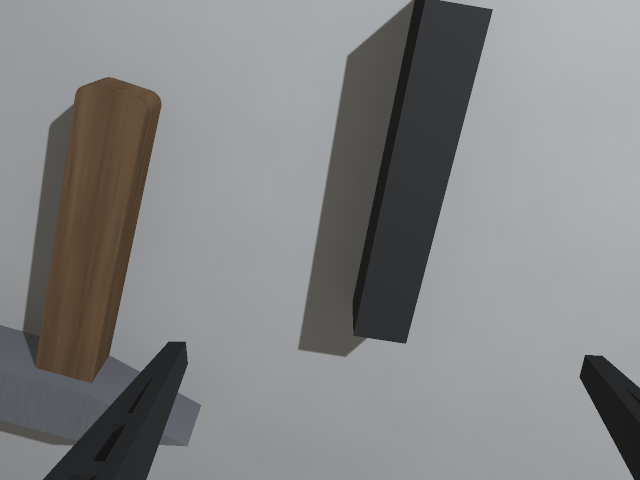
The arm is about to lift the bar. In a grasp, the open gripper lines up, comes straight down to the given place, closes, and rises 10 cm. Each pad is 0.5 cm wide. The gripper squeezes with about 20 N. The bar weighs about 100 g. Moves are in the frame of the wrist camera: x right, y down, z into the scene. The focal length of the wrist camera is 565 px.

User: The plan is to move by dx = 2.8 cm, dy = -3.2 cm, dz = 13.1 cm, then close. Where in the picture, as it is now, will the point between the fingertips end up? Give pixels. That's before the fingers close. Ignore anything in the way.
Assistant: (414, 216)

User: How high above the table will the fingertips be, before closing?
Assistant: 3.0 cm

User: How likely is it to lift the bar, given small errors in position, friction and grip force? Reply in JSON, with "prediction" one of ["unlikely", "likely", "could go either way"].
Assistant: {"prediction": "could go either way"}
